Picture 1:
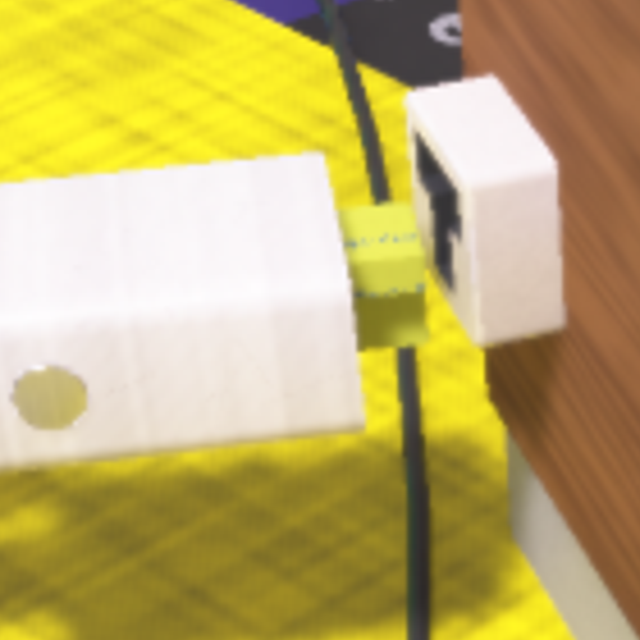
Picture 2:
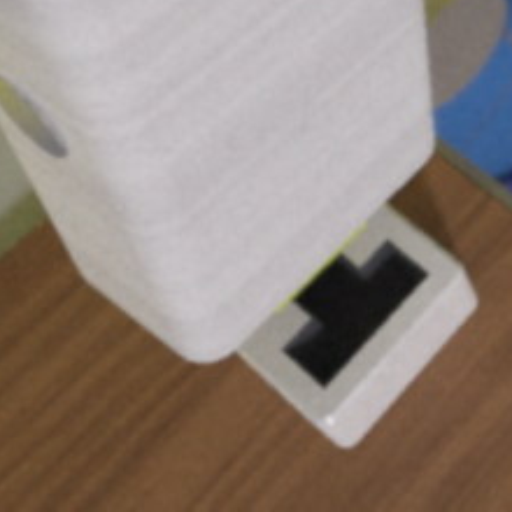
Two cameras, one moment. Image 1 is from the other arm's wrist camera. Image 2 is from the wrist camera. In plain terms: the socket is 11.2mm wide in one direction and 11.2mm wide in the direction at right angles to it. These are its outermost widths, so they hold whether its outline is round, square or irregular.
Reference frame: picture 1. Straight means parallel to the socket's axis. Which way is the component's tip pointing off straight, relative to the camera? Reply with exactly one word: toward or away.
toward
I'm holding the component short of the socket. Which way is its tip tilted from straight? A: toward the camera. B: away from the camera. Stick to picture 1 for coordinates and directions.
A
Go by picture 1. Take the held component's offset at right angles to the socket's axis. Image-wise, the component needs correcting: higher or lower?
Higher
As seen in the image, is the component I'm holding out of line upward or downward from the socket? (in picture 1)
downward
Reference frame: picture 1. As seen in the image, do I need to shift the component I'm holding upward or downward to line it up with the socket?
upward
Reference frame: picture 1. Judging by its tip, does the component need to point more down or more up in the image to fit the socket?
up
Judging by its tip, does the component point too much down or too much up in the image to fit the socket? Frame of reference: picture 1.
down
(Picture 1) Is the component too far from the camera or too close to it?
Too far from the camera, by 2.9 mm.
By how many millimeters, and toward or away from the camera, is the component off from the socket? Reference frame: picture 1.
2.9 mm away from the camera.
